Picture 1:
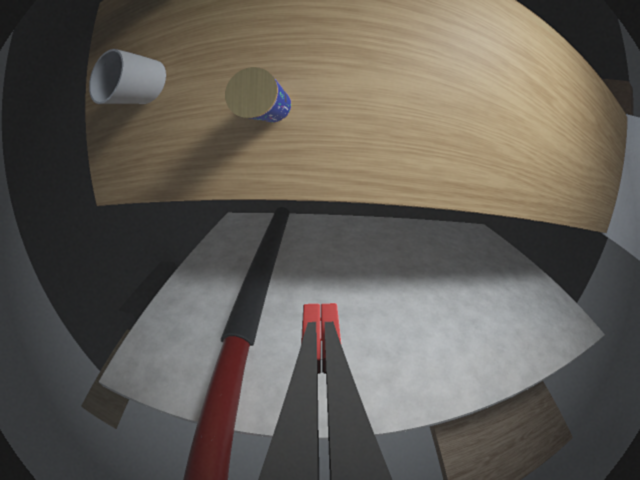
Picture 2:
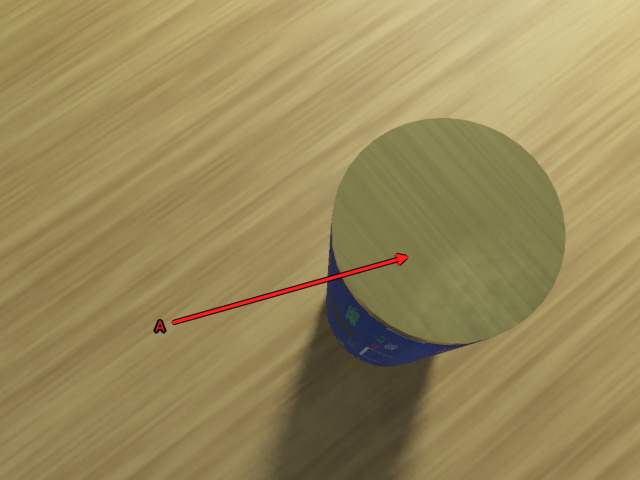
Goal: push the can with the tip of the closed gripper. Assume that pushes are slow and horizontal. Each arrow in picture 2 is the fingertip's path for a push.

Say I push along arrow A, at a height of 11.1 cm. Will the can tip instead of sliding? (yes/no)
yes
